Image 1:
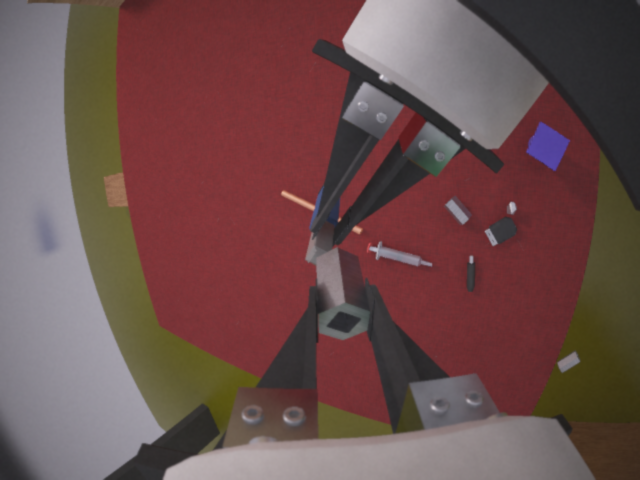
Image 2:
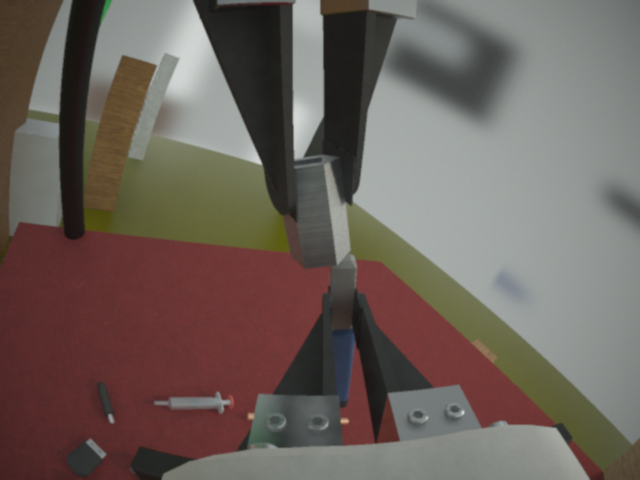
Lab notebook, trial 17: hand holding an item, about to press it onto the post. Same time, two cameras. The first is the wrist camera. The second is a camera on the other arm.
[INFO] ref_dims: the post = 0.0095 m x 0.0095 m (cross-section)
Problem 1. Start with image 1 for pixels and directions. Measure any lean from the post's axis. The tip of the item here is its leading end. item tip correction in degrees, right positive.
7
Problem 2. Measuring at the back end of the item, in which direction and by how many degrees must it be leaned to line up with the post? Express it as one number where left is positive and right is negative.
+7°
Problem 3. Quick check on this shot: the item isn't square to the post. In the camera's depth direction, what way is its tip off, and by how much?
Toward the camera, 3°
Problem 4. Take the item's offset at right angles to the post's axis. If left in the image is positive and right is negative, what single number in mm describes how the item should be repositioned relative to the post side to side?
+9 mm
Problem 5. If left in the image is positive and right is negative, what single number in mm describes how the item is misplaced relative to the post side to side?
-9 mm
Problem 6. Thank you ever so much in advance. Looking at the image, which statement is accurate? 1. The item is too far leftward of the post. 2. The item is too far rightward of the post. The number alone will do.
2
